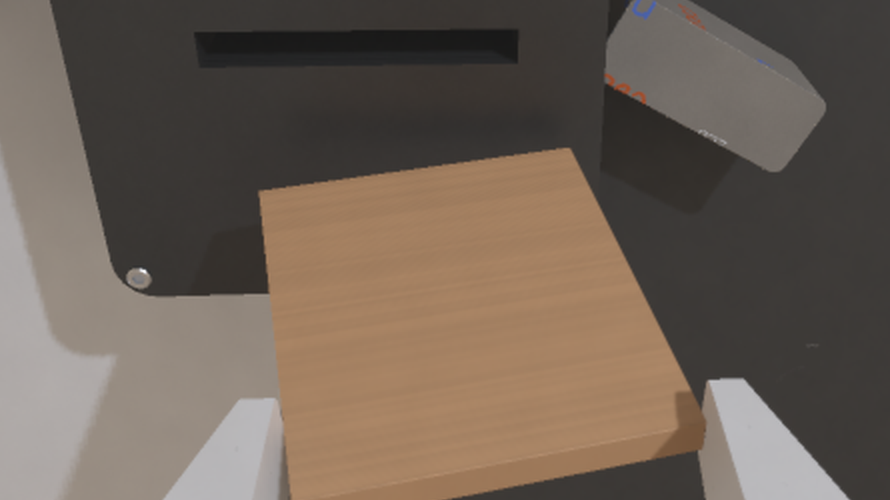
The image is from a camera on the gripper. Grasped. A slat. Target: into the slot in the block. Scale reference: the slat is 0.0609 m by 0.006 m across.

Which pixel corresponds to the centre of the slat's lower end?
(419, 181)
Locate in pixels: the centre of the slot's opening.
(359, 48)
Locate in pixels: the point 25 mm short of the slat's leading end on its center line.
(442, 257)
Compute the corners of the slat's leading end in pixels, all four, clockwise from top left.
(258, 190), (569, 147), (569, 172), (264, 216)
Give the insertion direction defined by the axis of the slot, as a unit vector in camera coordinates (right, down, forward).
[-0.09, -0.55, 0.83]
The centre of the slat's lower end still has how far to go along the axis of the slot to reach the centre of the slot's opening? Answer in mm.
13.7 mm
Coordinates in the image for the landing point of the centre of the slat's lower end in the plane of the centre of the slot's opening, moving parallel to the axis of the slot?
(419, 152)
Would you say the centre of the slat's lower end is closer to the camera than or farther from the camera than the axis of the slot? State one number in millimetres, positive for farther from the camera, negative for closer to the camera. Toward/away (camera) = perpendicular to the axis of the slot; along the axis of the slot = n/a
20.5
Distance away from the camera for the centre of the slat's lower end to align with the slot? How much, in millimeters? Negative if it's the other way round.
-20.5
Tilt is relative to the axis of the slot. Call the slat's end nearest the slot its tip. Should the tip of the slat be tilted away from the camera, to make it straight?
Yes
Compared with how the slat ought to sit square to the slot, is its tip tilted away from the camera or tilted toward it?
Toward it
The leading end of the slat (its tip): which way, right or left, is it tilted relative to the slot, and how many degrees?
Left, 10°
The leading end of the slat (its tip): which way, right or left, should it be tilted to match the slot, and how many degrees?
Right, 10°
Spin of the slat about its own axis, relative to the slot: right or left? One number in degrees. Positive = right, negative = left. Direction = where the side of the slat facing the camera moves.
-3
